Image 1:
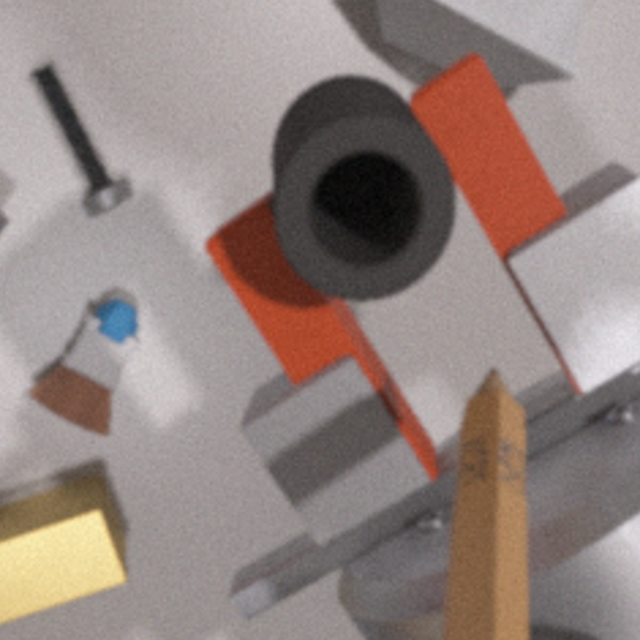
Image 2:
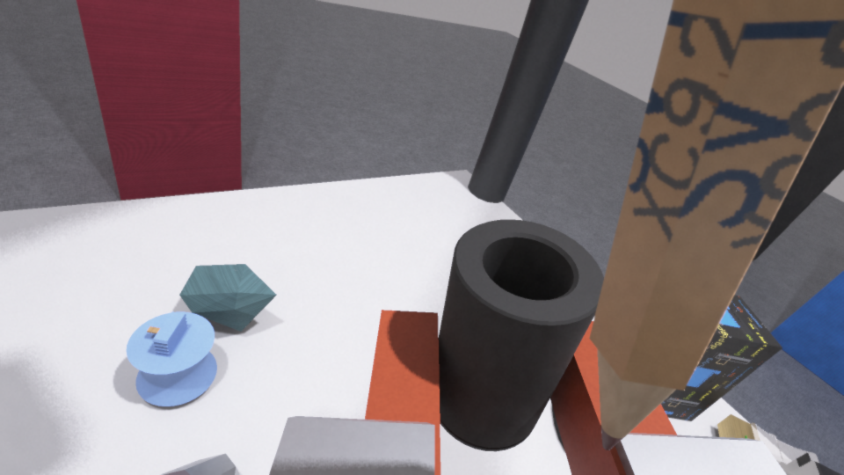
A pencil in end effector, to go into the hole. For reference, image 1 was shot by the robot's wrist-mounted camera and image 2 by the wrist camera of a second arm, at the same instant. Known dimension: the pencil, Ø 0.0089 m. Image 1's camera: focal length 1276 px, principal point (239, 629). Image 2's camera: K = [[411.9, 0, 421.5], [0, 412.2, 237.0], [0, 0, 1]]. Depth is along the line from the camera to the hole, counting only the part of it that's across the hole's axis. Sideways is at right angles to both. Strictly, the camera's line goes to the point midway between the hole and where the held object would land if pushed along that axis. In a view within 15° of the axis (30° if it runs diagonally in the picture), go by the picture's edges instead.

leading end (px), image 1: (493, 370)
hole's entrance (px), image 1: (364, 211)
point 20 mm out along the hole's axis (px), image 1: (376, 247)
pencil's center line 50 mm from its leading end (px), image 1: (487, 536)
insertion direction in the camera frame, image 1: [0.02, -0.50, 0.86]
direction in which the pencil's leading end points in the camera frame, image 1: [0.18, -0.54, 0.82]
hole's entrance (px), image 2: (528, 263)
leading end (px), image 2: (606, 446)
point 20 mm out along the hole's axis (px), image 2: (565, 156)
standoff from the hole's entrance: 0 mm
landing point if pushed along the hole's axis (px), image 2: (606, 447)
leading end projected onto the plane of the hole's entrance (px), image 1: (493, 369)
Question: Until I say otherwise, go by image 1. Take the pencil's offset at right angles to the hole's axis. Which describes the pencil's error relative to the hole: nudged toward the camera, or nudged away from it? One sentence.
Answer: It's nudged away from the camera.
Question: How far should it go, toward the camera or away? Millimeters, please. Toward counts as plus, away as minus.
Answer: +29 mm
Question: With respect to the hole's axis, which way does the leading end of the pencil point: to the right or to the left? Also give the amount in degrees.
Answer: right, 9.8 degrees
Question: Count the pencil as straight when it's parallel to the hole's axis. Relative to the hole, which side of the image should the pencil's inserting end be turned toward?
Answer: Left
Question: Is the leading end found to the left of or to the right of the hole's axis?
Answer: right
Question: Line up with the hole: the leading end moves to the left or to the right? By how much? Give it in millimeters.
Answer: left, 8 mm
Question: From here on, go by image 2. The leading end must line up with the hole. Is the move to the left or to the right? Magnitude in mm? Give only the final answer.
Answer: left, 18 mm
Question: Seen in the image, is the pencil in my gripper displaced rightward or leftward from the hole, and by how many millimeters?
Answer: Rightward, 18 mm
